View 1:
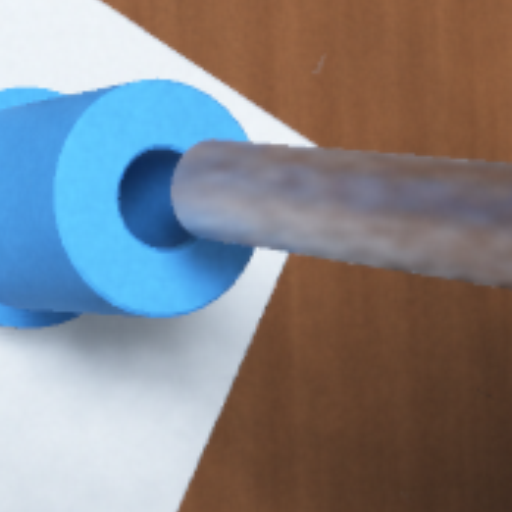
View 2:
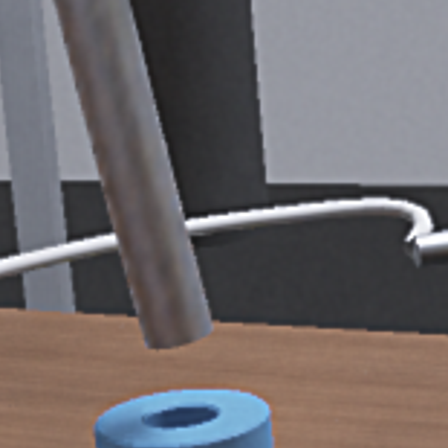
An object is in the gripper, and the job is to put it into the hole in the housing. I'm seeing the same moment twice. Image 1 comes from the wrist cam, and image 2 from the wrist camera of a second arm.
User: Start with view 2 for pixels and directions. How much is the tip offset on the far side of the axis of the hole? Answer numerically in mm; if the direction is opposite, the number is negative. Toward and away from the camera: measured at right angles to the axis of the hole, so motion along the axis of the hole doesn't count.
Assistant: 0.4
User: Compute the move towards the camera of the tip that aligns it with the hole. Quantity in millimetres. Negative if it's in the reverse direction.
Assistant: 0.4
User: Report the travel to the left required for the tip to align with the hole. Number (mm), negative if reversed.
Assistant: 0.9
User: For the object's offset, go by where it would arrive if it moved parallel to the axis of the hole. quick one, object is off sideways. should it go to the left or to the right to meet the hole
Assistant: to the left
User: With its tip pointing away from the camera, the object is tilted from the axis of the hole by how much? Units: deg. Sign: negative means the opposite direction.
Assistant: 1
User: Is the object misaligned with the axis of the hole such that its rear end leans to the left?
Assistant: yes
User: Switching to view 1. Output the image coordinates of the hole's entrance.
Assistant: (165, 198)
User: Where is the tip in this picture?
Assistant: (212, 189)
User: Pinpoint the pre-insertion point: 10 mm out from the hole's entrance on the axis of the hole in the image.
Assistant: (220, 194)
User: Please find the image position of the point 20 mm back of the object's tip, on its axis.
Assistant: (367, 208)
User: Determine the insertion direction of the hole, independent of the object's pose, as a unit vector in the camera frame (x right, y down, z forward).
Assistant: [-0.54, -0.02, 0.84]
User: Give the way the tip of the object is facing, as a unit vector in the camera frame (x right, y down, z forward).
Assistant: [-0.62, -0.12, 0.77]
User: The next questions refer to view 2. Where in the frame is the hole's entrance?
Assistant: (181, 415)
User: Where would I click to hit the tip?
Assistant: (179, 336)
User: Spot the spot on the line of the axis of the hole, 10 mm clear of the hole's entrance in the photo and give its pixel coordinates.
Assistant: (172, 337)
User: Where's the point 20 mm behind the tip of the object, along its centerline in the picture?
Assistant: (137, 180)
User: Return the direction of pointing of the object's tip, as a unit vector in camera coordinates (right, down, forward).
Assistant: [0.22, 0.95, 0.23]
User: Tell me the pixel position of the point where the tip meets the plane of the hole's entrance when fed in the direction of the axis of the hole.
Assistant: (187, 413)
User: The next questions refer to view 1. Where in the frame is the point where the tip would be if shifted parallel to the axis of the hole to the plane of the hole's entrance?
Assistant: (157, 193)
